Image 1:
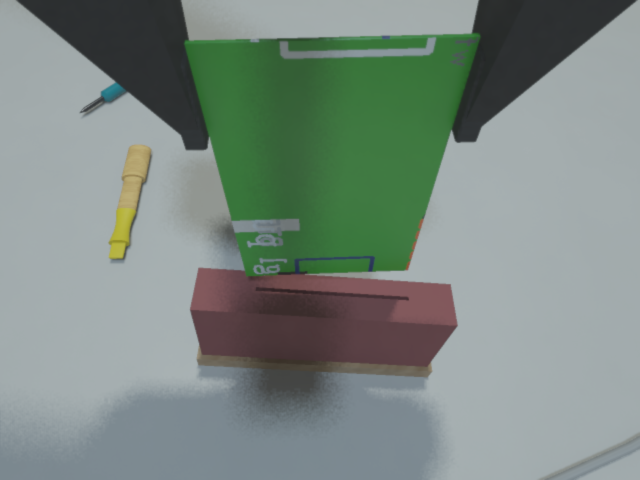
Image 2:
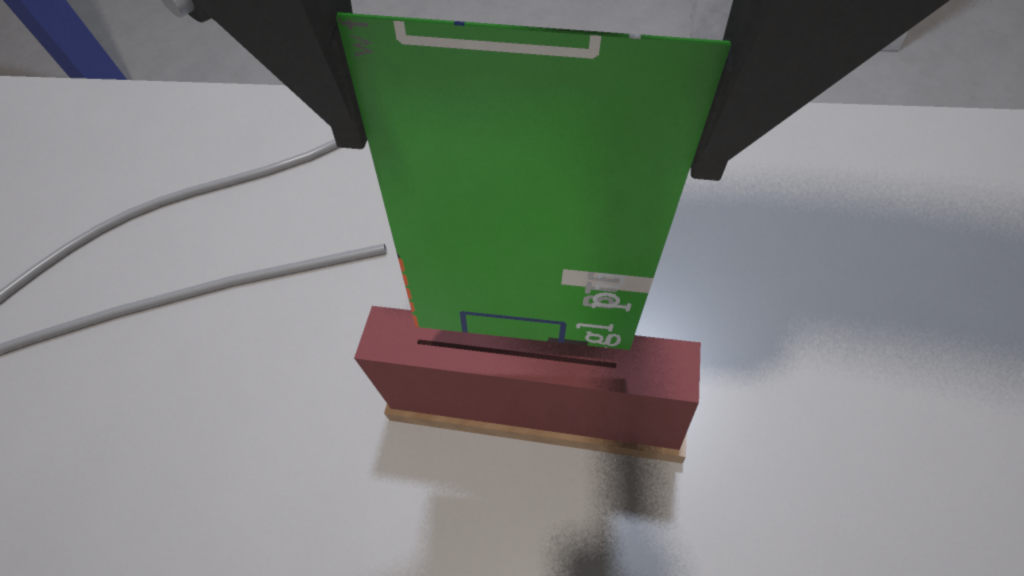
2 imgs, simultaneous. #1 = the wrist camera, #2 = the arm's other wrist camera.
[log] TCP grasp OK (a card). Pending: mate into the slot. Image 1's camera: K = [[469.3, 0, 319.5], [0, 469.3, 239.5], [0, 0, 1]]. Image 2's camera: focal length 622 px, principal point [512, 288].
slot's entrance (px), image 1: [333, 293]
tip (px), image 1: [327, 272]
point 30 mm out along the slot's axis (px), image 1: [344, 244]
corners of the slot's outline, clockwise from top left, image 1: [258, 287], [406, 296], [406, 300], [258, 290]
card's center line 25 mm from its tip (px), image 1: [328, 229]
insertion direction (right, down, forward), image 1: [-0.09, 0.59, 0.80]
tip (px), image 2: [521, 337]
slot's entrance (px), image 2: [513, 353]
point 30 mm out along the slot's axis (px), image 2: [500, 295]
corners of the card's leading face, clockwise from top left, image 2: [421, 324], [624, 346], [624, 349], [420, 327]
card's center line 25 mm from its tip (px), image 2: [523, 280]
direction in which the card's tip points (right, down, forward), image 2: [0.00, 0.56, 0.83]
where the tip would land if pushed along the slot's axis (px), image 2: [525, 358]
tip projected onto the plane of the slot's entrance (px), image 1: [323, 290]
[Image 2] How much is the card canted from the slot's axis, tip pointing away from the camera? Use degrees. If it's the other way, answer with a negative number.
-1
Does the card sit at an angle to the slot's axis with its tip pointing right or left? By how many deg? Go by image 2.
left, 6°
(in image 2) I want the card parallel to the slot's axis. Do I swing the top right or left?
left
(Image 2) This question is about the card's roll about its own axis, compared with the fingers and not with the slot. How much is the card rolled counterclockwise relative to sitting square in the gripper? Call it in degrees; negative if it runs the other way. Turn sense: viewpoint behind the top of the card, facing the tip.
0
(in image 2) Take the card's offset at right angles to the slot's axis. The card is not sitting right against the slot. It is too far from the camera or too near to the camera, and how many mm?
Too near to the camera, by 2.1 mm.
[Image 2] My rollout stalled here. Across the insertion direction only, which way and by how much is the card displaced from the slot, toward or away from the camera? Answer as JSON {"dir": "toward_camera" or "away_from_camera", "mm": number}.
{"dir": "toward_camera", "mm": 2.1}
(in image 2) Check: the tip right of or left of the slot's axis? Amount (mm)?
right, 2.8 mm
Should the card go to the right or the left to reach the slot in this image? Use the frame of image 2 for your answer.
The left
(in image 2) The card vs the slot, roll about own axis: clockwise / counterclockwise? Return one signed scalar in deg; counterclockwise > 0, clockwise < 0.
3
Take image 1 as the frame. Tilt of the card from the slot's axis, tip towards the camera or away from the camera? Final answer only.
away
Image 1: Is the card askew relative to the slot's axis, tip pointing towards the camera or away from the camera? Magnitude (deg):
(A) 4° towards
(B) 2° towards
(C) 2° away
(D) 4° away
D
